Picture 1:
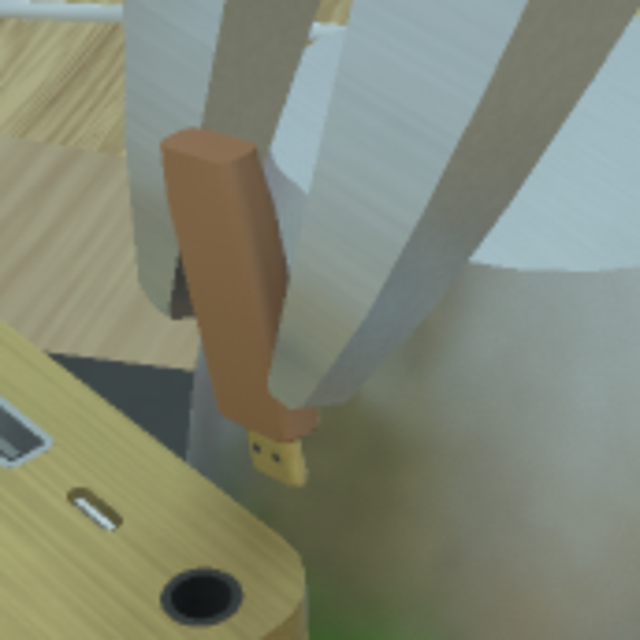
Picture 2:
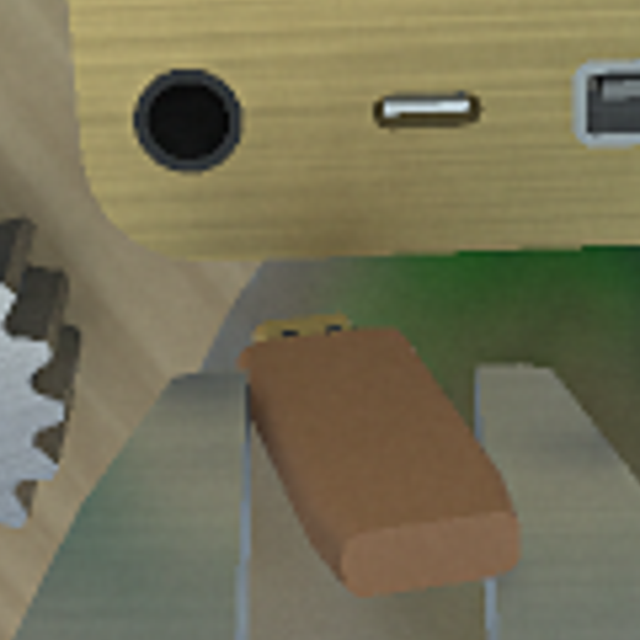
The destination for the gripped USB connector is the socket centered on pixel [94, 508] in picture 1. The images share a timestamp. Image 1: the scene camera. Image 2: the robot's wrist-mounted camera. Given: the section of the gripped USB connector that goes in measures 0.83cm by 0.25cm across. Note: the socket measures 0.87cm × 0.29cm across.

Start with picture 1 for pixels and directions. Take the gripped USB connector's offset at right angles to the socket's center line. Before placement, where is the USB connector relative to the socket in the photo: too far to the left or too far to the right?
It's too far to the right.

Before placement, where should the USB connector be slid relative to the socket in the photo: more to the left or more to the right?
It should be slid more to the left.

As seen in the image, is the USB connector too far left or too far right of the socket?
Too far right

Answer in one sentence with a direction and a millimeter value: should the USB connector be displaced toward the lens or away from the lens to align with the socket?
It should be displaced 1.4 mm toward the lens.

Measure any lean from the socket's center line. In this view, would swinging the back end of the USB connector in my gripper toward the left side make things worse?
Yes

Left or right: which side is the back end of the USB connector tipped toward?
Left

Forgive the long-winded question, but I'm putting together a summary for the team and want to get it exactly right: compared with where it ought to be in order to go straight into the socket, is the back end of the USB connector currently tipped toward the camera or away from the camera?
Away

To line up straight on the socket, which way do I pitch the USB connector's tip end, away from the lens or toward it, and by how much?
Away from the lens, 12°

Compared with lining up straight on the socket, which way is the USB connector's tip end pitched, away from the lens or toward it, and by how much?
Toward the lens, 12°
